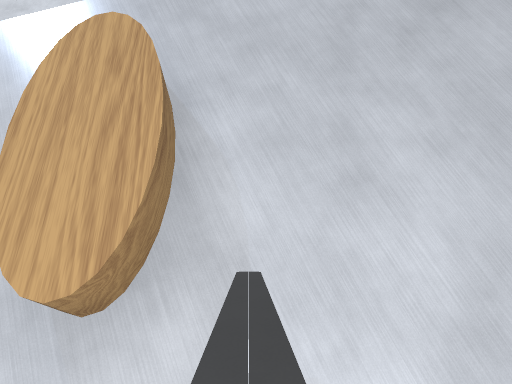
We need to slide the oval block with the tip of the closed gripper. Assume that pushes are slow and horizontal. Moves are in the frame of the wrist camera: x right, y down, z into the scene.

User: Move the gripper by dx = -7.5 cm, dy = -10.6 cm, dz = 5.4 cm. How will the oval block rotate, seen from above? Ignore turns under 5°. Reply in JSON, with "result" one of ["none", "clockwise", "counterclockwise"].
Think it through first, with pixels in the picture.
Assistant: The push goes from (248, 275) to (133, 90).
In the picture, it goes mostly up.
The center of mass is at (98, 145).
The push's line passes right of the center of mass.
Pushing up, right of the center of mass, turns it counterclockwise.
Answer: {"result": "counterclockwise"}
